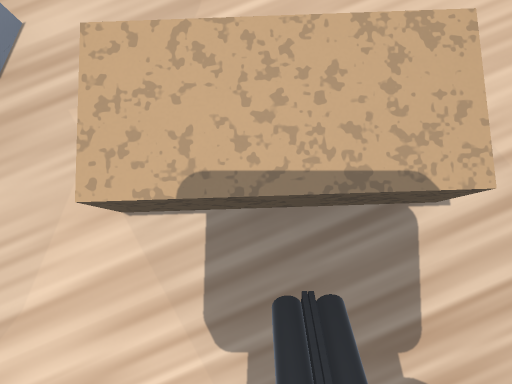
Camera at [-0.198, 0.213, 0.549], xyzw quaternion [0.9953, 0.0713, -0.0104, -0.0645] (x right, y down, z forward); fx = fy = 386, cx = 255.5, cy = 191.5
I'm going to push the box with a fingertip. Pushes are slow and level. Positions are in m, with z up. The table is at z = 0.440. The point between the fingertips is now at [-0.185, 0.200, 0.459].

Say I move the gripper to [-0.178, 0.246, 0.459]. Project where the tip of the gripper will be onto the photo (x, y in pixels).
[361, 120]

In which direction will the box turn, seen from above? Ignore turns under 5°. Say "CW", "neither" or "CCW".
CCW

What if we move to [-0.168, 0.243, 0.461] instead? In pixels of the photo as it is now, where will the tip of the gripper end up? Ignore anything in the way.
[404, 133]

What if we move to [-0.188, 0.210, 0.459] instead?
[301, 262]

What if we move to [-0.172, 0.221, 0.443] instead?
[357, 226]
